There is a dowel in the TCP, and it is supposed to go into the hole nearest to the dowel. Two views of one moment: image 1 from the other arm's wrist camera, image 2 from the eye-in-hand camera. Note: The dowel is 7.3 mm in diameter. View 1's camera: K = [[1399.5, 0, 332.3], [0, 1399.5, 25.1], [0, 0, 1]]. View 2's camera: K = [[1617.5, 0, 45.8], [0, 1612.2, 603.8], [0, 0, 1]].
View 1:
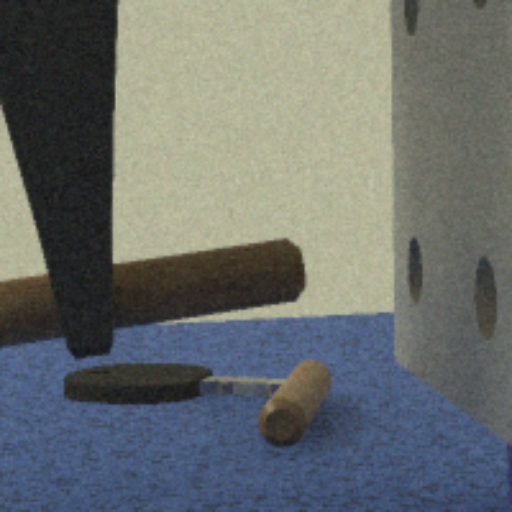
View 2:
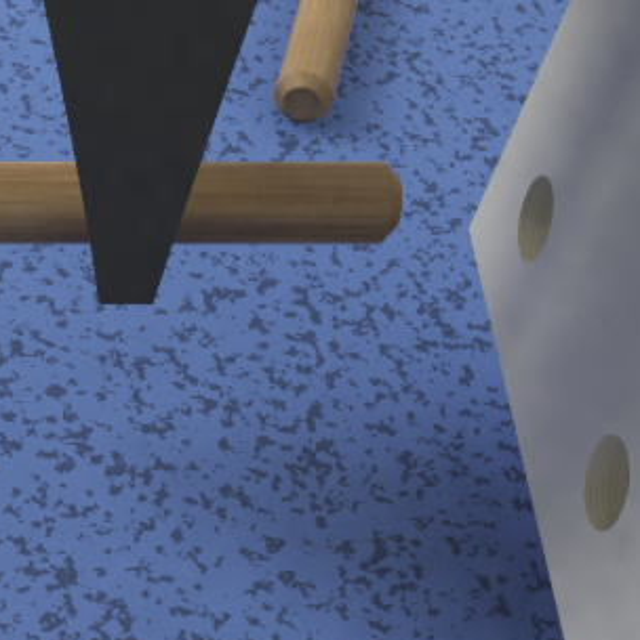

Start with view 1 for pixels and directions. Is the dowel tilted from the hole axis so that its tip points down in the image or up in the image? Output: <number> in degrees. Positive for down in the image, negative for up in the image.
-7.4
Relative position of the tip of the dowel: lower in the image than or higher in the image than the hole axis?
Higher
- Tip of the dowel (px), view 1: (302, 267)
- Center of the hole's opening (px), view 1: (414, 270)
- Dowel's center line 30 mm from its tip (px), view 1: (41, 307)
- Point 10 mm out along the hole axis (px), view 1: (331, 272)
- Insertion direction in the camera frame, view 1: [0.99, 0.01, 0.16]
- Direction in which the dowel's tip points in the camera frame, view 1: [0.98, -0.12, 0.16]
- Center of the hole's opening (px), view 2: (535, 219)
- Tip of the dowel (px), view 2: (396, 202)
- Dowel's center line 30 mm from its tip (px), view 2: (67, 202)
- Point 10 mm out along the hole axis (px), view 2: (430, 208)
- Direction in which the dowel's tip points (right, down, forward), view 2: [1.00, 0.00, 0.00]
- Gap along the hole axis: 0.014 m
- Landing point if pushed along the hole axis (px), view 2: (538, 217)
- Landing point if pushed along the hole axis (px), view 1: (415, 265)
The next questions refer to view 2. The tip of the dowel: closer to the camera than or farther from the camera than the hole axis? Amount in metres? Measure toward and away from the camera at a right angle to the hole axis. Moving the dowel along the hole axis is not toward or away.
Closer, 0.001 m
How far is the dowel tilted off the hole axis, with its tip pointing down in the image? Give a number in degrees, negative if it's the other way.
-5.5
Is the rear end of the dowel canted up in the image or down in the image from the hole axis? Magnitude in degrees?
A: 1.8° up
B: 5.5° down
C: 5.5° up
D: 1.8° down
B
